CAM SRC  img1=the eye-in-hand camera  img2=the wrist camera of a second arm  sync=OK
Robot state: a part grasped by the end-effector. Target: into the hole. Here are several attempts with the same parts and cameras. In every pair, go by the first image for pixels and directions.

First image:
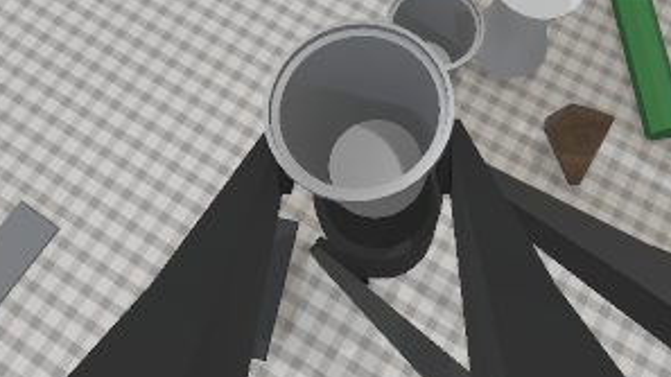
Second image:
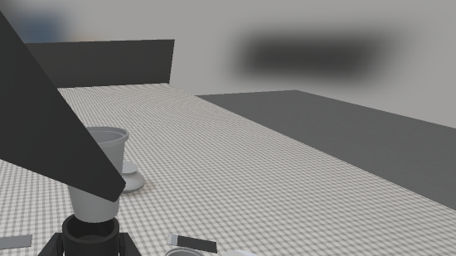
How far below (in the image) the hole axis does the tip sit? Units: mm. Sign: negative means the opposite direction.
-4.3
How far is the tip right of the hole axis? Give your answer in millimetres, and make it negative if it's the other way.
-0.3

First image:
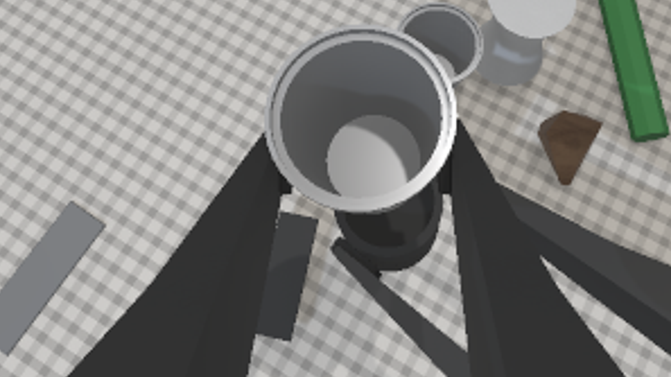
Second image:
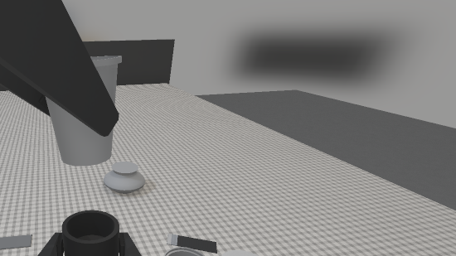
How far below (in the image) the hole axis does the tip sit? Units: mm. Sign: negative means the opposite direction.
-0.9
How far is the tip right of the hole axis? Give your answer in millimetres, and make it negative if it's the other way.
-2.4
